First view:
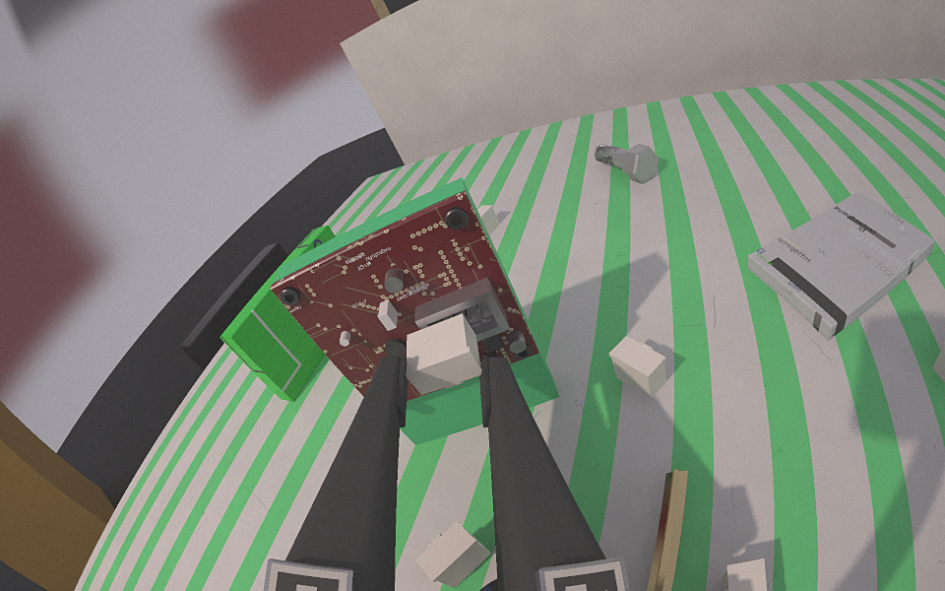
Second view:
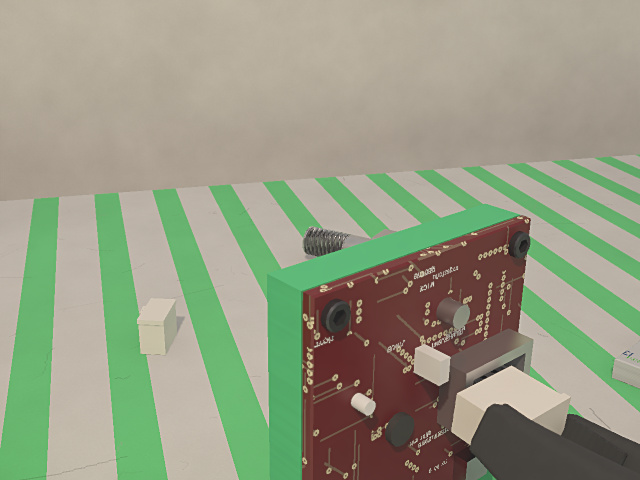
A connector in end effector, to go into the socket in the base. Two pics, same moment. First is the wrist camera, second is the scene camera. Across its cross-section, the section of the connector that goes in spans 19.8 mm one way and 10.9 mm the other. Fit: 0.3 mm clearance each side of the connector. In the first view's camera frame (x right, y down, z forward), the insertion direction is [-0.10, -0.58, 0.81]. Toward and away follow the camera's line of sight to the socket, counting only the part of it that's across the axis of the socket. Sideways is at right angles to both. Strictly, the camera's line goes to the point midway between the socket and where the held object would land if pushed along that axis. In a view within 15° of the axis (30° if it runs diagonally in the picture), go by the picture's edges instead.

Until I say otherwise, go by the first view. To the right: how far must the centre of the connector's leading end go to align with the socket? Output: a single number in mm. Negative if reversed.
7.3

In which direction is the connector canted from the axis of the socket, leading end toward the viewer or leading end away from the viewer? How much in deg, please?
toward, 5°

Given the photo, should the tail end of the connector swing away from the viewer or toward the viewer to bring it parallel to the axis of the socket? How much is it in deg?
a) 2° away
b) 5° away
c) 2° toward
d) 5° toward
d

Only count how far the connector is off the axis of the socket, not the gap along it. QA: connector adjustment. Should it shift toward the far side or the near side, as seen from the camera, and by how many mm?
Near side, 2.3 mm

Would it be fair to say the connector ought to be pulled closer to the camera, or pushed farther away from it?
pulled

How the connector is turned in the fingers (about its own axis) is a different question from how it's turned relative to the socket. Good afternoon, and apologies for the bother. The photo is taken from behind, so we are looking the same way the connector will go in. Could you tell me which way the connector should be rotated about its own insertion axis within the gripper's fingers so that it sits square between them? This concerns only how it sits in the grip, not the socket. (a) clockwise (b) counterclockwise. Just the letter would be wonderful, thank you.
a

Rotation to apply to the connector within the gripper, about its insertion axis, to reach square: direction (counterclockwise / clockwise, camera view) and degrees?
clockwise, 26°

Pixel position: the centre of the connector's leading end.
(441, 334)

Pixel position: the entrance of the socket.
(463, 325)

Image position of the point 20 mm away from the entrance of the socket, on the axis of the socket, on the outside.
(469, 369)

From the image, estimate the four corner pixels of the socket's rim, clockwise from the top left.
(427, 324), (485, 300), (498, 326), (442, 348)

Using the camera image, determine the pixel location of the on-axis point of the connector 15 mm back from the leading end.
(444, 369)

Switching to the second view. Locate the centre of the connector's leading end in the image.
(481, 397)

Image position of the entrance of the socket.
(498, 386)

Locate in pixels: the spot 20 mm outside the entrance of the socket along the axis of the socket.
(569, 422)

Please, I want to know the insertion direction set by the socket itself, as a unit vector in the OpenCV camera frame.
[-0.65, -0.28, 0.70]

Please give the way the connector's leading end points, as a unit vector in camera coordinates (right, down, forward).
[-0.63, -0.36, 0.69]

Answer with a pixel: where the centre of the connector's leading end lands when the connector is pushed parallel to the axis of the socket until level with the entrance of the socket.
(478, 396)

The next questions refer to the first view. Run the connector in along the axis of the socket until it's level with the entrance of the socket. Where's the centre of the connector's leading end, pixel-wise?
(441, 333)

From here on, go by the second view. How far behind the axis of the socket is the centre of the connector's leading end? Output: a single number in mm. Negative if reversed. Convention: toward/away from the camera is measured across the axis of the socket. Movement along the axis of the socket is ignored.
-6.4

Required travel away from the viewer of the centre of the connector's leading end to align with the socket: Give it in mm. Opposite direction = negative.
6.4

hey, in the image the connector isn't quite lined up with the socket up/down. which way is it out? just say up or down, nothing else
down
